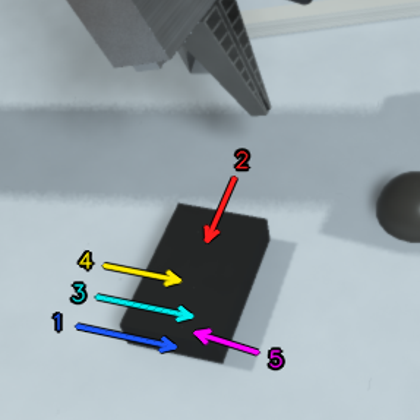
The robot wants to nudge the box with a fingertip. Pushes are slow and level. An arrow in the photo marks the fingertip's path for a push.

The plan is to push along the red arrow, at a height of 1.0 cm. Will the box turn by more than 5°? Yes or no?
No
